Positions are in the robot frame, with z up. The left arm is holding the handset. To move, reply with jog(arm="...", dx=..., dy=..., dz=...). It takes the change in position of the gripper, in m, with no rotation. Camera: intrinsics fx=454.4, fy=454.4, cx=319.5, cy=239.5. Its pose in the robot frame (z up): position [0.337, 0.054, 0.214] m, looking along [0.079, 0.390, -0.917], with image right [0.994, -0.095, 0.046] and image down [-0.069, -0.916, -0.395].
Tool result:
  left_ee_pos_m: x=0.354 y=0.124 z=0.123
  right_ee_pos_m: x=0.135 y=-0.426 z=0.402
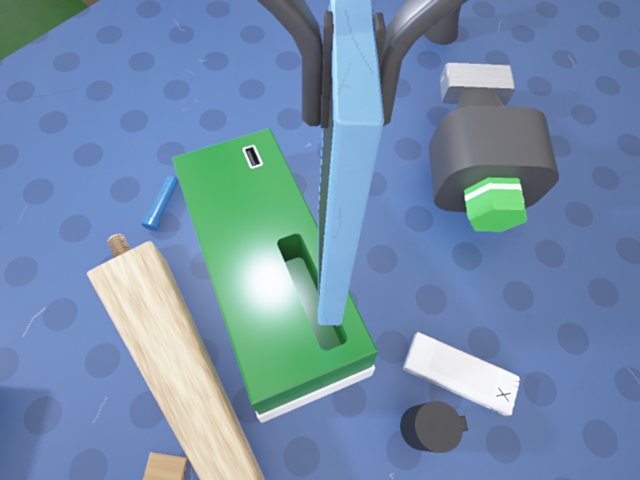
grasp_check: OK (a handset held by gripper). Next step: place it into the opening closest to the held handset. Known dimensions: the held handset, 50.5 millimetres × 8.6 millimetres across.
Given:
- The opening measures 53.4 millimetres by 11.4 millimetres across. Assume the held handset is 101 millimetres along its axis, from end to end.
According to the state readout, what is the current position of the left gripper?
x=0.354 y=0.124 z=0.123
